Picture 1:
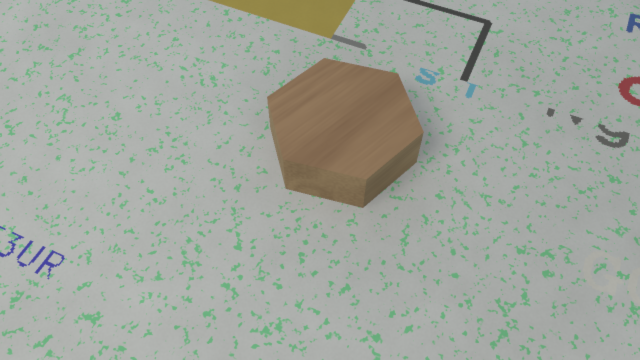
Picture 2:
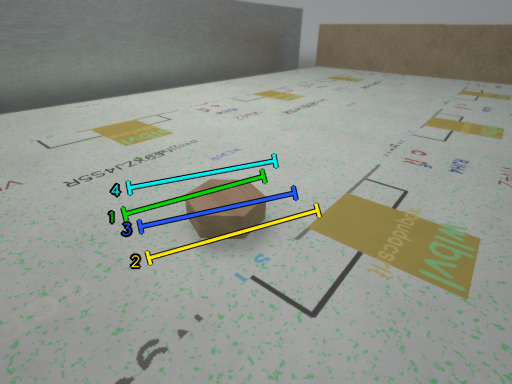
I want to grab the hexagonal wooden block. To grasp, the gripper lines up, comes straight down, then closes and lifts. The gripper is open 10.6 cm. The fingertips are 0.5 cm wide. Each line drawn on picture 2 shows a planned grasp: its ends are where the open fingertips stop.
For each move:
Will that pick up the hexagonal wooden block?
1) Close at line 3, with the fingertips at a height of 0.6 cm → Yes
